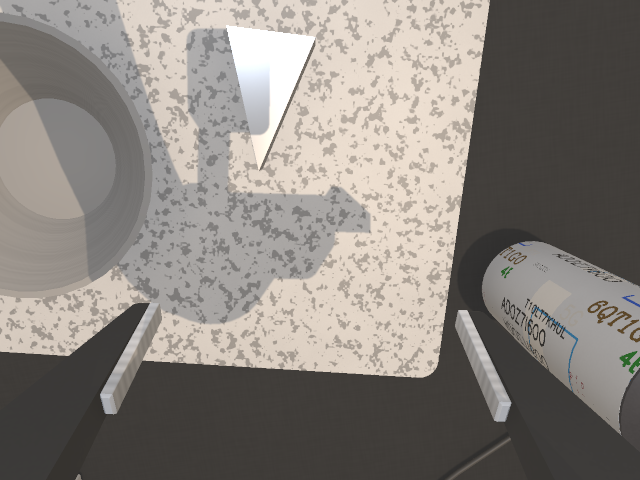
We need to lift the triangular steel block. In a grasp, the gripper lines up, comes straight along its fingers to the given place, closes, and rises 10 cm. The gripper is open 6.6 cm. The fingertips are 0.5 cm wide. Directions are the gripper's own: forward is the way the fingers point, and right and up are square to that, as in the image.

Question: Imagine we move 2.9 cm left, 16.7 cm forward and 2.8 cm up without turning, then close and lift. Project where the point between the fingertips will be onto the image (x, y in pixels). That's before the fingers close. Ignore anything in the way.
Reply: (260, 71)

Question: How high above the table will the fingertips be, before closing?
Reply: 0.8 cm

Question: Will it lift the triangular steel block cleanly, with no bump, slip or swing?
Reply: Yes
